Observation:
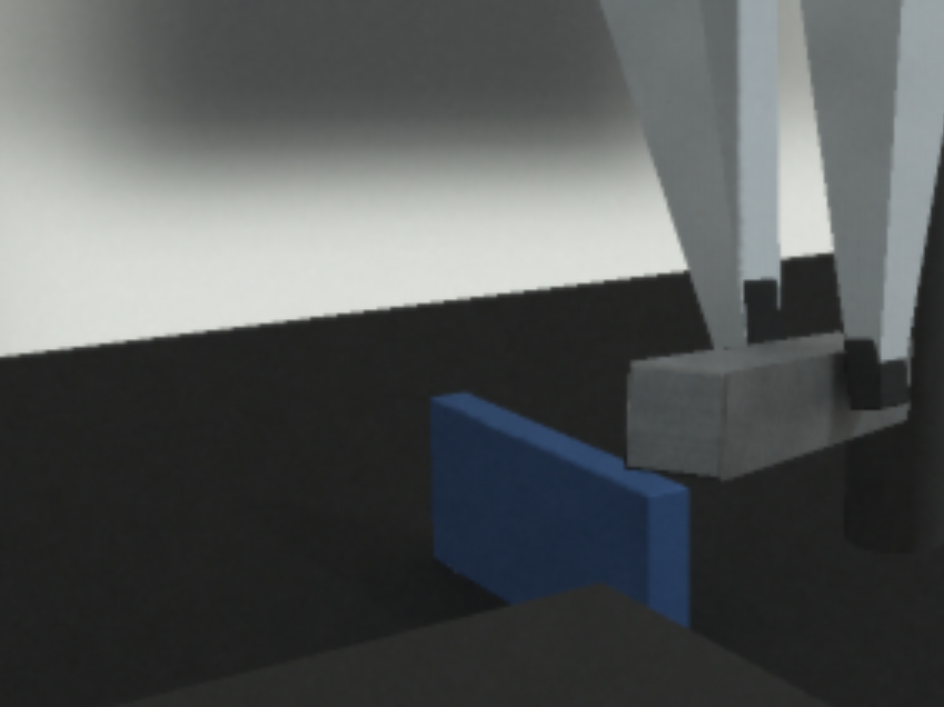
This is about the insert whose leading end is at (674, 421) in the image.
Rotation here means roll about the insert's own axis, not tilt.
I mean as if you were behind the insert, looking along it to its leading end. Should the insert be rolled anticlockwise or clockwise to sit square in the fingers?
clockwise
